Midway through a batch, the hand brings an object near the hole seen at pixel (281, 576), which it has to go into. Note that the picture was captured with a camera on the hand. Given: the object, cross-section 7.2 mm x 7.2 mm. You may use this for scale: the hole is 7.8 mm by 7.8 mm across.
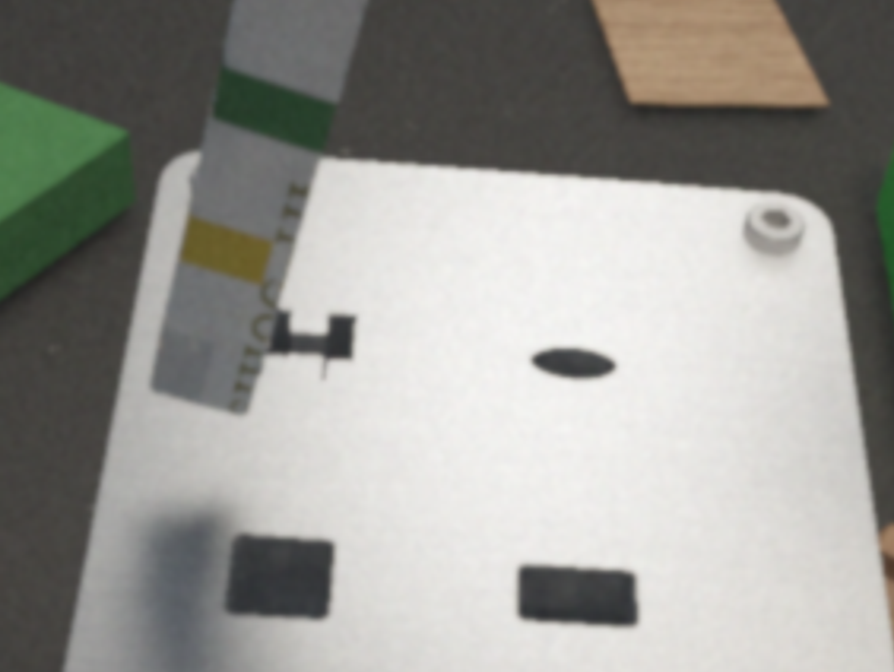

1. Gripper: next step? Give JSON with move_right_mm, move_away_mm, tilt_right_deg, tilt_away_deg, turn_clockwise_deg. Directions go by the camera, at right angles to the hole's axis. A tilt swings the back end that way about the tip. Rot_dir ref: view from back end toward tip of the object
{"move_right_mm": 4.6, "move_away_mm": -11.9, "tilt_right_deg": -17, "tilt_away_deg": -10, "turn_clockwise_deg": 1}
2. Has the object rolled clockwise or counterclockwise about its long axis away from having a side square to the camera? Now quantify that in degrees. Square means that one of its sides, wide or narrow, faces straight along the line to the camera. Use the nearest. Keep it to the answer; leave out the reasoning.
3.3 degrees counterclockwise
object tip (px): (201, 381)
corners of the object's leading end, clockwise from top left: (163, 347), (245, 370), (240, 416), (154, 393)
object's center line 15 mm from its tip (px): (249, 191)
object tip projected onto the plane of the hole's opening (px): (209, 459)
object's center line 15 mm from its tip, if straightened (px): (182, 208)
